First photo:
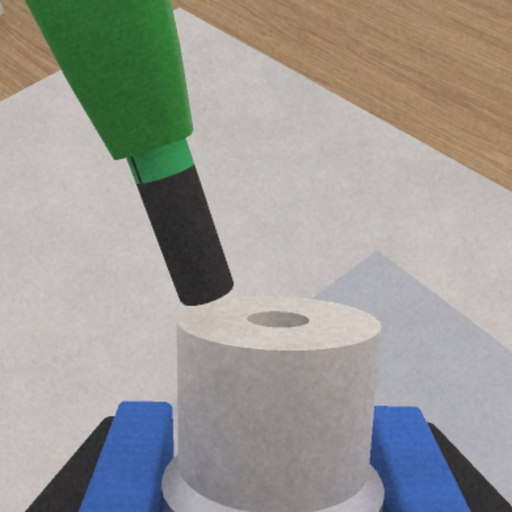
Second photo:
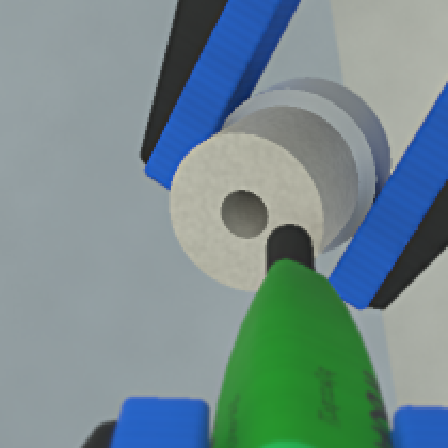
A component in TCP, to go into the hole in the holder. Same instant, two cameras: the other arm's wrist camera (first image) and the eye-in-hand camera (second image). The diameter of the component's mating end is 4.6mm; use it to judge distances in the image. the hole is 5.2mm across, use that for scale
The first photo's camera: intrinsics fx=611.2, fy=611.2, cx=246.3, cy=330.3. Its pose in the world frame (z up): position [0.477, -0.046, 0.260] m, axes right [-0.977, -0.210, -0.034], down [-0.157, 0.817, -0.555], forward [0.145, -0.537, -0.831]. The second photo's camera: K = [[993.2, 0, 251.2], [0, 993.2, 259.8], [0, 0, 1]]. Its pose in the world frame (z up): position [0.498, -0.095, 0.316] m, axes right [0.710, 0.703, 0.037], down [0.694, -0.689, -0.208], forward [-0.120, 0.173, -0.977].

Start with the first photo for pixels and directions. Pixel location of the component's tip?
(207, 293)
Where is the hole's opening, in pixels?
(278, 319)
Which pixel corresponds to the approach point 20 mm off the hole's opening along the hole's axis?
(287, 60)
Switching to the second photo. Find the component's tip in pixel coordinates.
(289, 245)
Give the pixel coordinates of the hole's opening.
(244, 214)
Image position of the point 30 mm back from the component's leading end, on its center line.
(296, 400)
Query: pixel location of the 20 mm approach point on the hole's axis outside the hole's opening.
(158, 286)
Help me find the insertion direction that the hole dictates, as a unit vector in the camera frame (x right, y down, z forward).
[0.36, -0.34, 0.87]
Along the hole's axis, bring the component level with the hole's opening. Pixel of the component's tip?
(296, 237)
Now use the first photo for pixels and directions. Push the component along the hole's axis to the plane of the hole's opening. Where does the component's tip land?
(207, 320)
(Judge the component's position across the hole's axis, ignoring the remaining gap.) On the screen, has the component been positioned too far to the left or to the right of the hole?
It has been positioned too far to the left.
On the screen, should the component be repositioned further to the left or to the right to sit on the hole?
It should be repositioned further to the right.
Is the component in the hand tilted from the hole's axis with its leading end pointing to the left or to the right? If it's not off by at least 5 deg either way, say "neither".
right
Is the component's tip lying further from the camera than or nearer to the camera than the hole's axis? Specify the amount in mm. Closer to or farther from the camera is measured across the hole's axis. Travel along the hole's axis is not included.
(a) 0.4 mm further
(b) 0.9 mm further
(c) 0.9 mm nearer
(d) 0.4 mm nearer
c
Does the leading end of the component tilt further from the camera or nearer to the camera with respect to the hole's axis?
further
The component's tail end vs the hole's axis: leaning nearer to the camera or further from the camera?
nearer
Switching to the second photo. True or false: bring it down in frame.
False
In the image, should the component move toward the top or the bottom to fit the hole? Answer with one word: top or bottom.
top
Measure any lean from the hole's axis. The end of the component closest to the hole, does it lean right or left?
It leans left.
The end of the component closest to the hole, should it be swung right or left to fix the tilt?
It should be swung right.
